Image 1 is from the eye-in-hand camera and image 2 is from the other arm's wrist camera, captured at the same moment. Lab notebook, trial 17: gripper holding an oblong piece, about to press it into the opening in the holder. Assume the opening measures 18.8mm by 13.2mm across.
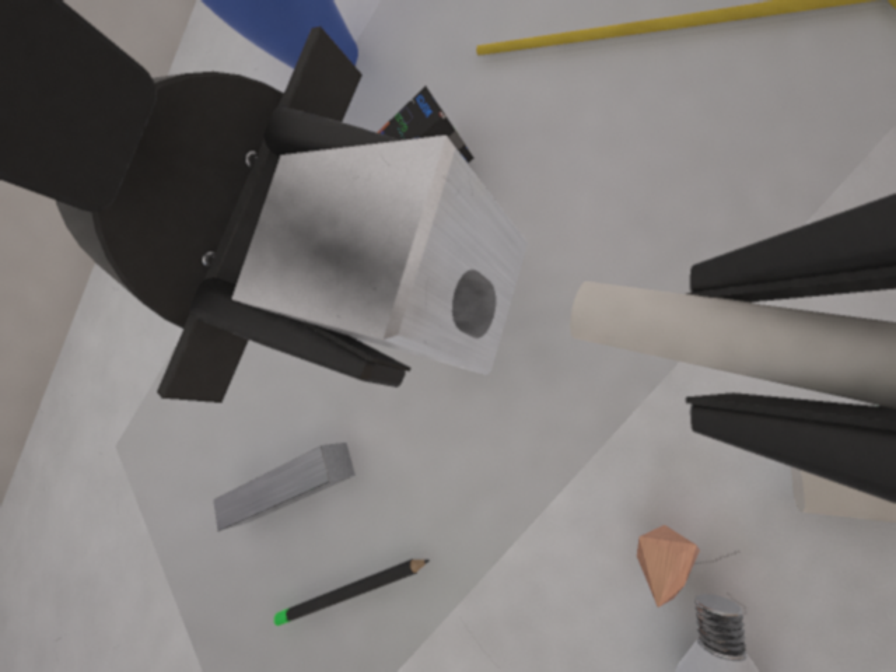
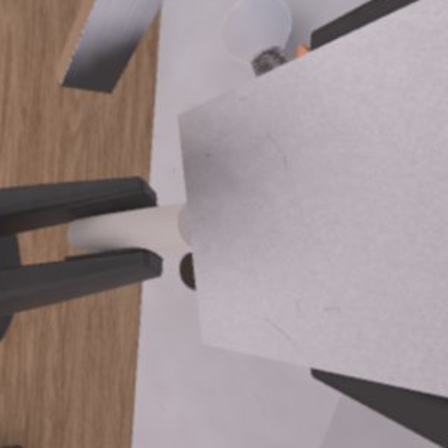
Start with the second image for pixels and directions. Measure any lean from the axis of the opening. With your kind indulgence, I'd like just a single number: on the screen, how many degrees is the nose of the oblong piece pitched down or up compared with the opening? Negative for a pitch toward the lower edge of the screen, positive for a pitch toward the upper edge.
-2°
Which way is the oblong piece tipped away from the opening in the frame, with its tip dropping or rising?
dropping
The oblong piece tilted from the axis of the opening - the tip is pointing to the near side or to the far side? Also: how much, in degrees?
1° to the far side
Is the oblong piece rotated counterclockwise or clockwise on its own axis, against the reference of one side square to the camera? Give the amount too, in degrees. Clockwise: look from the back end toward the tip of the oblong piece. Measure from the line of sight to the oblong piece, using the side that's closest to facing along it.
15° counterclockwise
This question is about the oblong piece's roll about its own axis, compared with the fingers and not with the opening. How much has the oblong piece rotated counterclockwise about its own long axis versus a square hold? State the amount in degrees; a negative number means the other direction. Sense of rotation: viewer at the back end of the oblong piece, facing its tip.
1
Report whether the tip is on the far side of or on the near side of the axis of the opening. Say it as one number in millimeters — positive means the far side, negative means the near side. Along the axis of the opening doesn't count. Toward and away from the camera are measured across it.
4
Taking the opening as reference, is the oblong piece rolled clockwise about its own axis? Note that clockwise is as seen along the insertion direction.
no
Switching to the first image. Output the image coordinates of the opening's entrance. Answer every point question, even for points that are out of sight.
[476, 305]
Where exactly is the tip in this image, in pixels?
[585, 311]
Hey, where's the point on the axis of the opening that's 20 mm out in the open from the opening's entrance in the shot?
[567, 321]
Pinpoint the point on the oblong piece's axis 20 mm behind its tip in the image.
[705, 332]
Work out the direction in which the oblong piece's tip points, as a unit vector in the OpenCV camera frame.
[-0.80, -0.23, 0.56]
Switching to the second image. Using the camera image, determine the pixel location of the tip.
[203, 226]
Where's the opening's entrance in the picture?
[272, 197]
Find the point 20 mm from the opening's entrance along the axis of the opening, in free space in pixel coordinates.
[191, 211]
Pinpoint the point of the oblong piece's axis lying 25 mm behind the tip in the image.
[135, 232]
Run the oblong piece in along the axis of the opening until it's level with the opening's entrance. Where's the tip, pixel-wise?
[291, 216]
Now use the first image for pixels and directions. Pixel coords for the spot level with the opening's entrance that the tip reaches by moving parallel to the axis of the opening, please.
[489, 296]
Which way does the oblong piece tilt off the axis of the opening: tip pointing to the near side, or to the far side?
far side
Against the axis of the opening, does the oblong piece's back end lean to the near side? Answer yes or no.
yes
